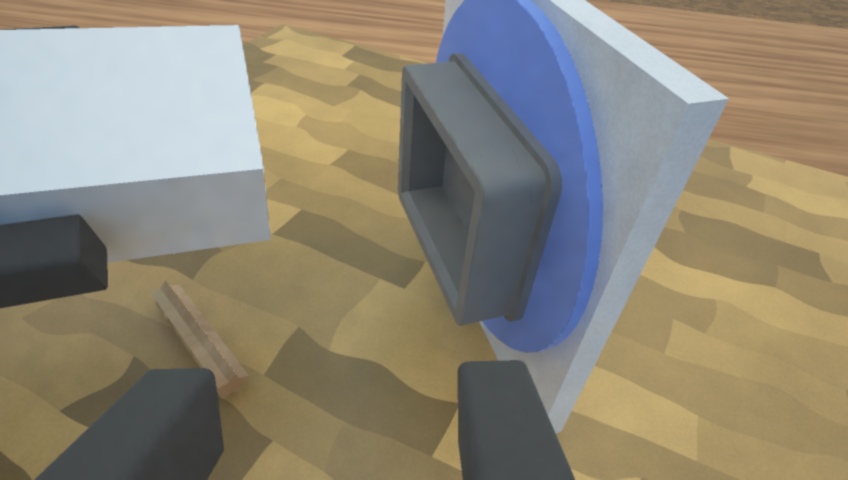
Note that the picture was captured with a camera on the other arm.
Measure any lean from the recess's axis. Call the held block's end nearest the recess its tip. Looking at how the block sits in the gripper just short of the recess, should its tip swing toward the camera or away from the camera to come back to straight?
Its tip should swing 1.6° toward the camera.
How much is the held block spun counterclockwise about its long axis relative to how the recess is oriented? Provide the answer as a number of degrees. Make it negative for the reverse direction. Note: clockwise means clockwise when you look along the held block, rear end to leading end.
-19.7
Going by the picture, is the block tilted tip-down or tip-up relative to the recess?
tip-down
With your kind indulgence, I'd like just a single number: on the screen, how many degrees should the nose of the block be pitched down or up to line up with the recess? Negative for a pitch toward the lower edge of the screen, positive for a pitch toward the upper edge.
+1.6°
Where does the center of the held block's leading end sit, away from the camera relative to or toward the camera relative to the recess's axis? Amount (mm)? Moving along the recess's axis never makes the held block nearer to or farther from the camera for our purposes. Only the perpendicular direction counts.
away, 13.1 mm
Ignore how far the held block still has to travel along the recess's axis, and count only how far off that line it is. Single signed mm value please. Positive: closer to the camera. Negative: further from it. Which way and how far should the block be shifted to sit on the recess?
13.1
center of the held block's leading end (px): (255, 136)
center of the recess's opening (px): (429, 192)
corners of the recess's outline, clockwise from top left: (407, 91), (470, 193), (453, 299), (402, 192)
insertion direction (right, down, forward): [0.95, -0.17, 0.27]
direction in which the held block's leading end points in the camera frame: [0.94, -0.15, 0.30]
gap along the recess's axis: 42.3 mm
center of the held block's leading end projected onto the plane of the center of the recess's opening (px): (406, 119)
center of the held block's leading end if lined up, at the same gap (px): (270, 217)
